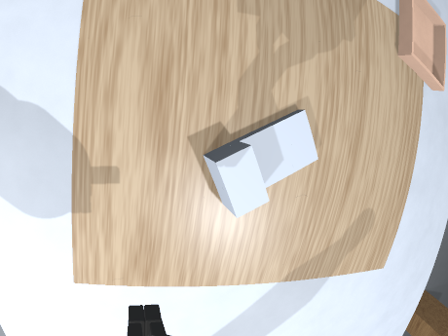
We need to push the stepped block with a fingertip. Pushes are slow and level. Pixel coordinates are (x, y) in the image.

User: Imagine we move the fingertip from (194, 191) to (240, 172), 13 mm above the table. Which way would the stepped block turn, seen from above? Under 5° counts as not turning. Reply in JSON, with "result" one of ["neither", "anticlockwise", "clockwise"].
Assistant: {"result": "neither"}
